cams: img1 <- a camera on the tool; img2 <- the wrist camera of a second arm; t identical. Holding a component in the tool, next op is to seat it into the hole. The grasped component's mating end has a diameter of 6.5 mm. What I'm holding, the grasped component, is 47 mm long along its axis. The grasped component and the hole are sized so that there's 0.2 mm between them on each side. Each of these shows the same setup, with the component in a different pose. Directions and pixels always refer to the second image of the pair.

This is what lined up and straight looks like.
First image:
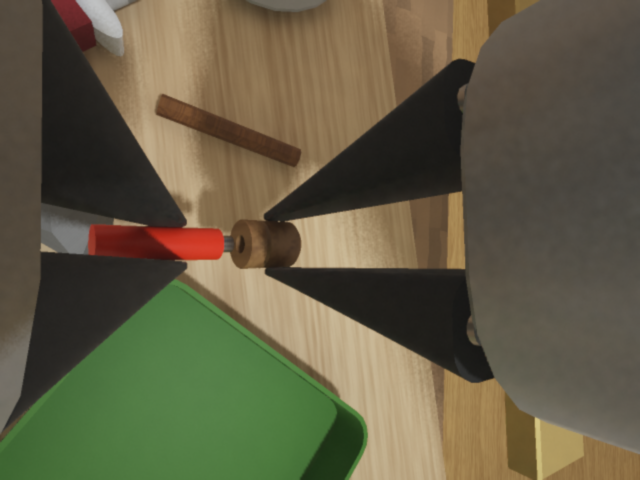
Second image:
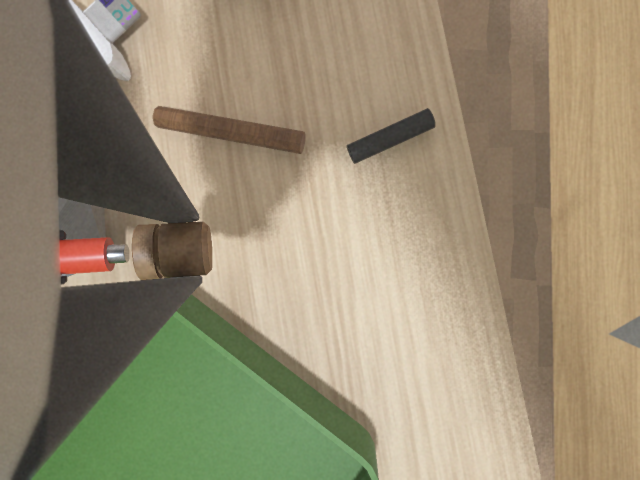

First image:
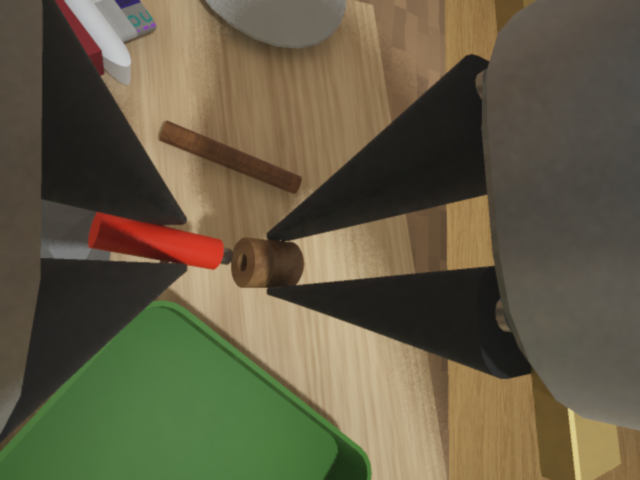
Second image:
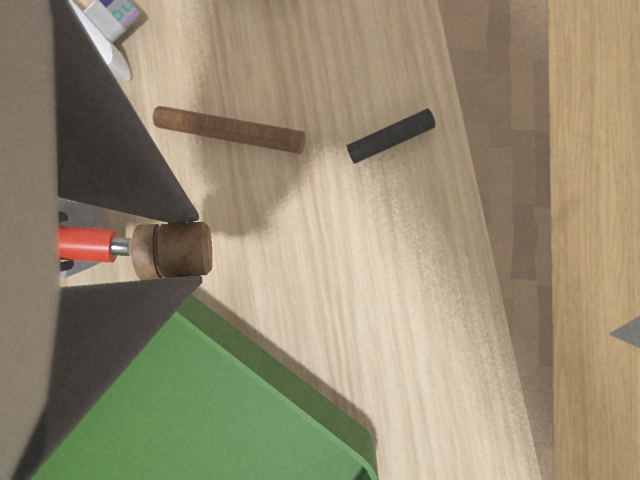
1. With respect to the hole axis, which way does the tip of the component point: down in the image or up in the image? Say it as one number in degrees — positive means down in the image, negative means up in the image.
7.5

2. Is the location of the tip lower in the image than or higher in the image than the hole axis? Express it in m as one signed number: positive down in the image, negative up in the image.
-0.0020

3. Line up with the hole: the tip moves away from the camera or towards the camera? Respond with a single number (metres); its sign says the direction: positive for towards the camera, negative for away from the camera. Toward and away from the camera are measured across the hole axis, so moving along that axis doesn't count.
0.0039

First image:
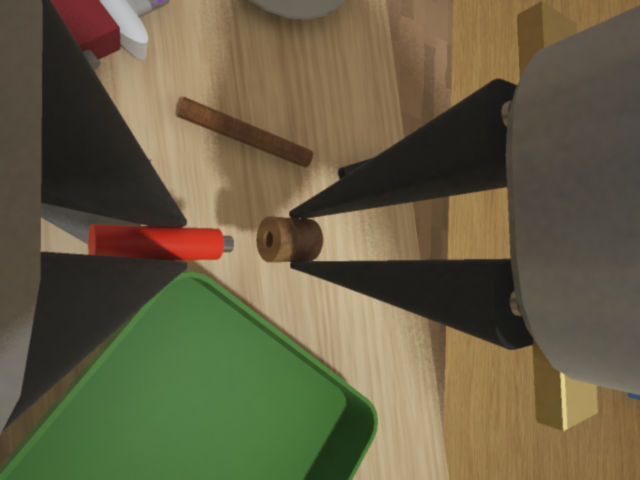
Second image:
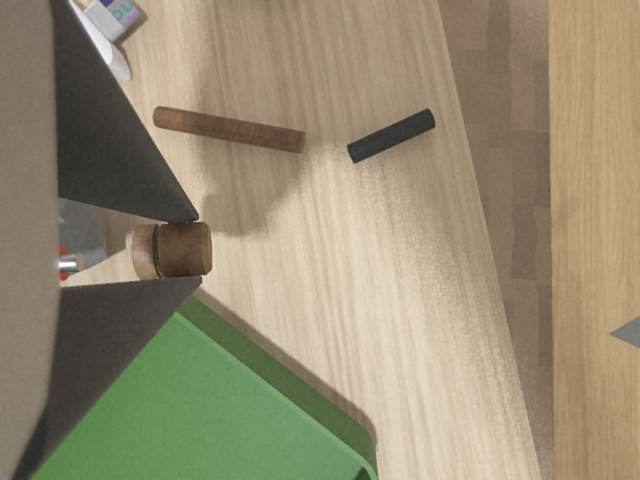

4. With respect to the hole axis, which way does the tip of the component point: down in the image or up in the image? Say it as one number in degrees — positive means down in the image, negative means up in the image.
-0.1

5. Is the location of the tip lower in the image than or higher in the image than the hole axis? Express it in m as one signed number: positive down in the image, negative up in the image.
0.0021

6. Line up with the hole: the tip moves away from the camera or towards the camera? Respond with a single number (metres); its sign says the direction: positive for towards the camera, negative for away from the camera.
-0.0017
